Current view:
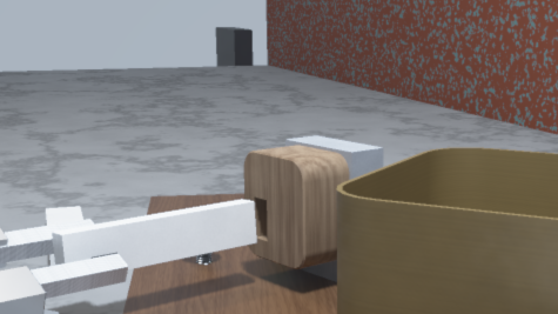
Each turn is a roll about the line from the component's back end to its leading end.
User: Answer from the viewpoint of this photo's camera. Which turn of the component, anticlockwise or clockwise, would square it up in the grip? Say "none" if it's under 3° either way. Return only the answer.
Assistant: Clockwise

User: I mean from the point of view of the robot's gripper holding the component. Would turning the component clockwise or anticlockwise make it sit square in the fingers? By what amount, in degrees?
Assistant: Clockwise, 28°

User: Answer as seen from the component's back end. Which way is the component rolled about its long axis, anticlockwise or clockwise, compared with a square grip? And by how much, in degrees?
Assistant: Anticlockwise, 28°

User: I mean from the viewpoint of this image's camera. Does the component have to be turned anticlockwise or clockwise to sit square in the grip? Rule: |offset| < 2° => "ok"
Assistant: Clockwise
